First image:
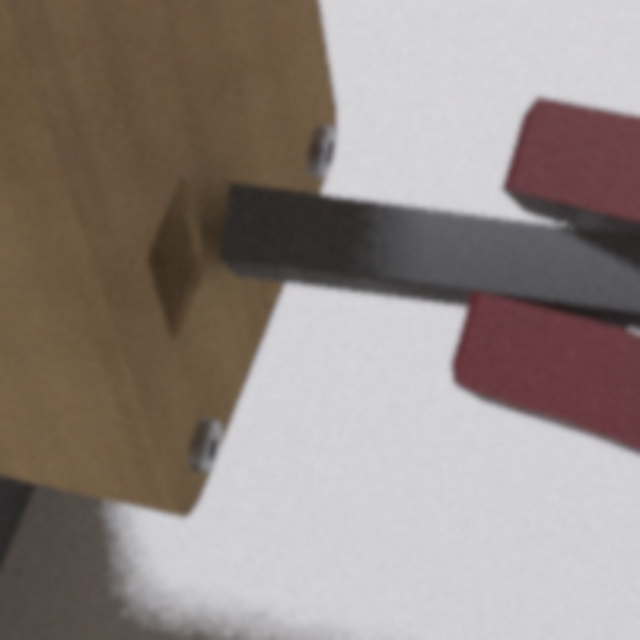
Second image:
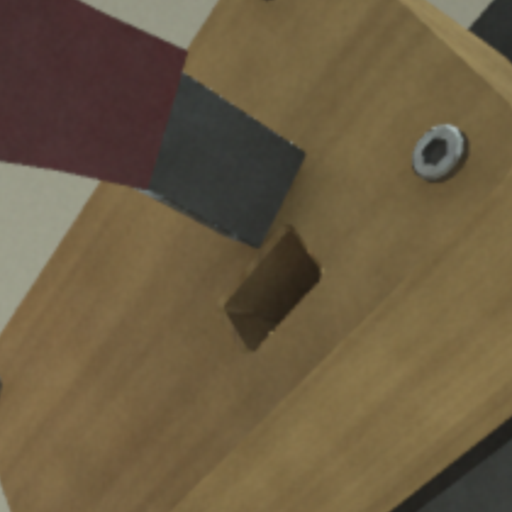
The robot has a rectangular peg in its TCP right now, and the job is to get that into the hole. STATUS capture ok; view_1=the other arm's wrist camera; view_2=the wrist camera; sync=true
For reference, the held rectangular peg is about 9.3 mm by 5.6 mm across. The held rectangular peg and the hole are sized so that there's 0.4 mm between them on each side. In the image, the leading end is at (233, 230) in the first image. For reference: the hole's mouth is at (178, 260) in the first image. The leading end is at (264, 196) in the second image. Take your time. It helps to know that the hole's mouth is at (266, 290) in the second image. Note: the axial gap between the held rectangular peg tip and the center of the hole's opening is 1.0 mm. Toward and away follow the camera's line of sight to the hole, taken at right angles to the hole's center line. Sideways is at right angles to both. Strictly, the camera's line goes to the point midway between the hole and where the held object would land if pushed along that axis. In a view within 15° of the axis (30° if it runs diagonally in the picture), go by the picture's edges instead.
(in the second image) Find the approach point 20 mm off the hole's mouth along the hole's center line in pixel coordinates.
(100, 242)
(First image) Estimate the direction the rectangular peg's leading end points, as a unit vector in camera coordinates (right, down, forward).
[-0.99, -0.14, 0.05]
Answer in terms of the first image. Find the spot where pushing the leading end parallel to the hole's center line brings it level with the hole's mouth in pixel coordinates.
(221, 227)
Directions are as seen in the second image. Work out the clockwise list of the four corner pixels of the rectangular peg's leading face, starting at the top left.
(268, 144), (307, 152), (259, 249), (223, 236)
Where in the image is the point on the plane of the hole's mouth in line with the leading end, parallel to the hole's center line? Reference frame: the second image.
(270, 198)
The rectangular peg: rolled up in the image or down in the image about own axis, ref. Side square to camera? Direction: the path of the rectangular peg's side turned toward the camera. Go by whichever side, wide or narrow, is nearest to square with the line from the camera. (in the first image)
up
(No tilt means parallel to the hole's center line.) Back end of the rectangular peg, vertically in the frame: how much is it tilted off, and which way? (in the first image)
5°, up
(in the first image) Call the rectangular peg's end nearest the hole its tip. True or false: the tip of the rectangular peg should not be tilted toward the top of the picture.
False
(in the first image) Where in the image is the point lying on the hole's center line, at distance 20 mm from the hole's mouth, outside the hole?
(449, 319)
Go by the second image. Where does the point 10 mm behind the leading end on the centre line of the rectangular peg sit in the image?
(186, 150)
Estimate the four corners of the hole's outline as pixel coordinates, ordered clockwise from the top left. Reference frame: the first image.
(182, 179), (204, 265), (174, 338), (150, 255)
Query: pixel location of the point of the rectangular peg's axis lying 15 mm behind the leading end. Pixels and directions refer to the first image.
(434, 257)
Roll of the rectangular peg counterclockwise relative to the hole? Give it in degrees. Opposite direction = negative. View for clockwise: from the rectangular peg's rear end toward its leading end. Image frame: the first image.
26
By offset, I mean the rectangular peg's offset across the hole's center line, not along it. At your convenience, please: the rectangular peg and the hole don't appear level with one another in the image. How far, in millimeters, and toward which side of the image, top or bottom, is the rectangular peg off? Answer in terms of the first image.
Toward the top, 3 mm
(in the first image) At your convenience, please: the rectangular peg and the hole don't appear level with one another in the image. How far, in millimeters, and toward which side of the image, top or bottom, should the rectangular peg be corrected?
Toward the bottom, 3 mm
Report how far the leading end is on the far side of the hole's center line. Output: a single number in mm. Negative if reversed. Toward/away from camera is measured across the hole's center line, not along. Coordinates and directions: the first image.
8
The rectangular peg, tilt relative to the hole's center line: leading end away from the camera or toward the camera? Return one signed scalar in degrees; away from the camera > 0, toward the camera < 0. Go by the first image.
-8
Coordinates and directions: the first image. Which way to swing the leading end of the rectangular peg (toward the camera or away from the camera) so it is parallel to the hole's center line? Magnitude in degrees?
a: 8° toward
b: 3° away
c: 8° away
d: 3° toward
c
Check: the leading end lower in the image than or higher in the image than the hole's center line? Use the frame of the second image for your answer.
higher
